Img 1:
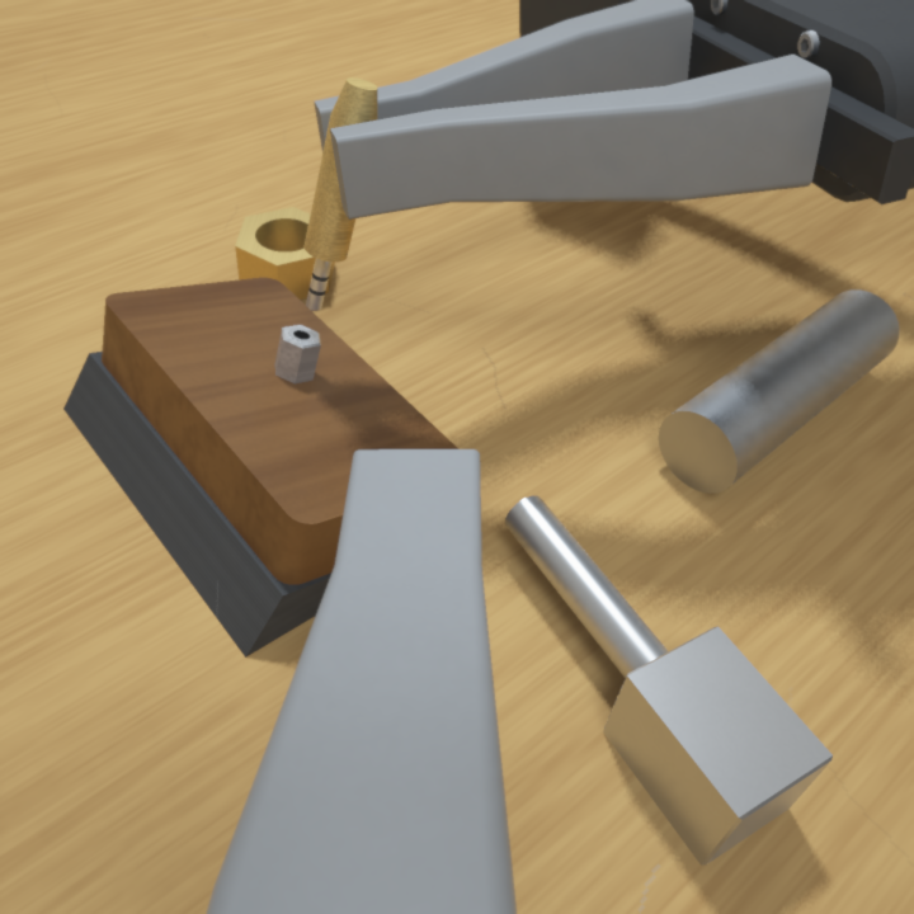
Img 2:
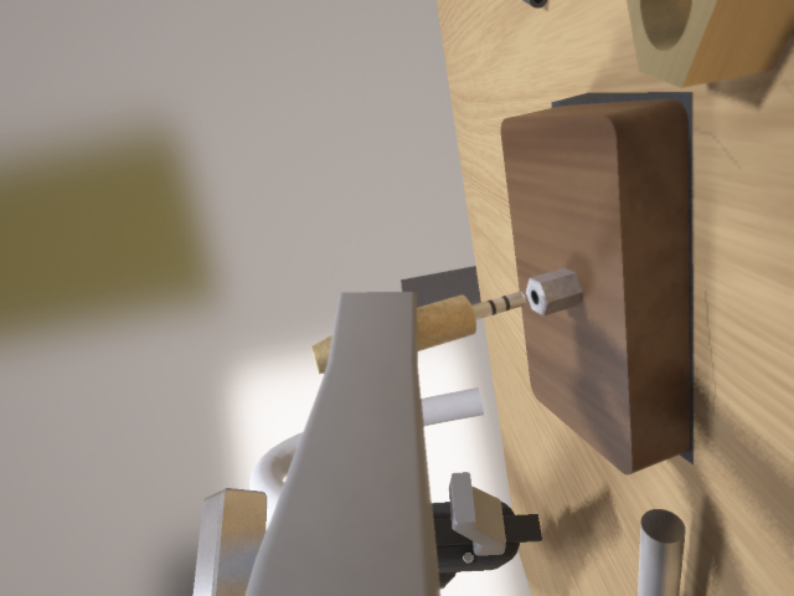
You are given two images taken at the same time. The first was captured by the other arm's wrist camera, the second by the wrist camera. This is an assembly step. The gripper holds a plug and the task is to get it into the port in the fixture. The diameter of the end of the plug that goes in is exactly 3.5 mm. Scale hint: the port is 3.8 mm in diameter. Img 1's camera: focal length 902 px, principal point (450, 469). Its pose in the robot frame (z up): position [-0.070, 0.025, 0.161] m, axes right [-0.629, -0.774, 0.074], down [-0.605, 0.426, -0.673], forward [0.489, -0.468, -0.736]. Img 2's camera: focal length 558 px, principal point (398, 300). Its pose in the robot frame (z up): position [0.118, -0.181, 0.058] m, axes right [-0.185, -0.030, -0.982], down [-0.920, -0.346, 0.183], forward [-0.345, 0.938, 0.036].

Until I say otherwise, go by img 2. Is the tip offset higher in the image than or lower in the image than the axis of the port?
higher

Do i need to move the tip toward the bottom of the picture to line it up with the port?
yes

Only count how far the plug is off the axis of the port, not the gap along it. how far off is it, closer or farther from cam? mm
closer, 4 mm

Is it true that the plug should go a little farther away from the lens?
Yes

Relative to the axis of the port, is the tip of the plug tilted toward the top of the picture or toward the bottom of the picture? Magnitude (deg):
0 degrees
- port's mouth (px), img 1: (301, 335)
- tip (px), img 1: (313, 308)
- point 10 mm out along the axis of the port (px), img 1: (310, 295)
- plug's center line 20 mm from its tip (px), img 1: (331, 225)
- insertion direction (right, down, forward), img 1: [-0.28, 0.76, 0.58]
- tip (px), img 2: (522, 298)
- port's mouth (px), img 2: (535, 297)
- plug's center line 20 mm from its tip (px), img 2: (442, 322)
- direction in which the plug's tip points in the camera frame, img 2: [0.94, -0.27, 0.22]
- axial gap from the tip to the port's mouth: 5 mm
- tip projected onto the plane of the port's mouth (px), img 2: (542, 292)
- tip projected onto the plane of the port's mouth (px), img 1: (309, 327)

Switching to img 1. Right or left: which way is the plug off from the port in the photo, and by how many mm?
Right, 1 mm

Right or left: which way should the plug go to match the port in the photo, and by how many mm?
Left, 1 mm
